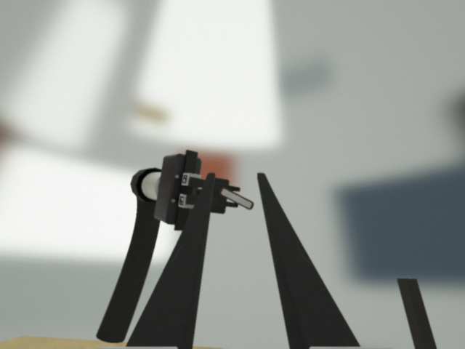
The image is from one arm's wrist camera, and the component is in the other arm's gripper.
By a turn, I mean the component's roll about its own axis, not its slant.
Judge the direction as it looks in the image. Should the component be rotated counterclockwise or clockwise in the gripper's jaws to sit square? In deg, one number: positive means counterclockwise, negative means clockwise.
+19

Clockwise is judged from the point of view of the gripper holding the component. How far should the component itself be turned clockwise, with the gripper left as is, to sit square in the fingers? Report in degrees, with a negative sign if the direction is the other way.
+19

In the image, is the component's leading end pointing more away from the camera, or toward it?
toward
